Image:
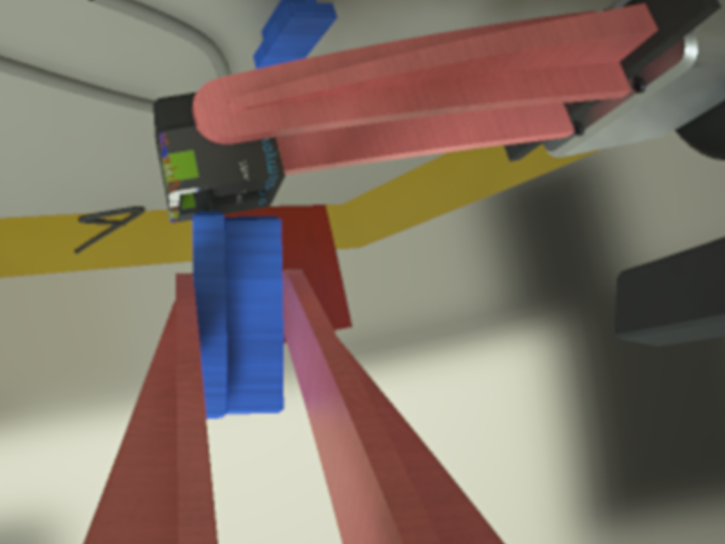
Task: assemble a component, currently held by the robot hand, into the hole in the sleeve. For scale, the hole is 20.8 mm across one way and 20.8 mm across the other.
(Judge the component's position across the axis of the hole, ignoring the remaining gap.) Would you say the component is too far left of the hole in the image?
No
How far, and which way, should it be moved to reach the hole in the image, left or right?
2.2 mm left
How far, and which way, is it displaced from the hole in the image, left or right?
2.2 mm right
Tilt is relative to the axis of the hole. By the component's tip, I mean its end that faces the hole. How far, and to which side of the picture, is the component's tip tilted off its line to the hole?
10° to the right
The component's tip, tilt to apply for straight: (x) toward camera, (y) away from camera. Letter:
y
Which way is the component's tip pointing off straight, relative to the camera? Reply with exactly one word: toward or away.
toward
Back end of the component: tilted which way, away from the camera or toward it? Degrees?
Away from the camera, 4°
